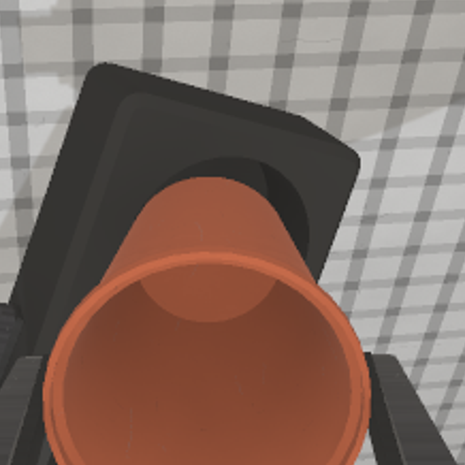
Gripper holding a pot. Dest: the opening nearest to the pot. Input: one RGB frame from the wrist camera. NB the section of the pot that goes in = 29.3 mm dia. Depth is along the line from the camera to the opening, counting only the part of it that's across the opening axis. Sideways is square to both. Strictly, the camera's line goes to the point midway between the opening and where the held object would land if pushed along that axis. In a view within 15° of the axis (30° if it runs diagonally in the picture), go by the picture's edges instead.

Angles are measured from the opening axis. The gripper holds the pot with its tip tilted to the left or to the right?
The tip is tilted to the right.
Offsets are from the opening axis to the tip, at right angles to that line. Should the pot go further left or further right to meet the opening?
right
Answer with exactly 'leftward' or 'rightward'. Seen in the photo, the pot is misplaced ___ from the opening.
leftward
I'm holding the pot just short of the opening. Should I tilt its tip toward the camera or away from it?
Toward the camera.
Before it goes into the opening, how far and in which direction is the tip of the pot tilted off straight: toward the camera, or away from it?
14° away from the camera
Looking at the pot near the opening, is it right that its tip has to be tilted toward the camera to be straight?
Yes
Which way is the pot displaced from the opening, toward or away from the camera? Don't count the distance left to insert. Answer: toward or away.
toward
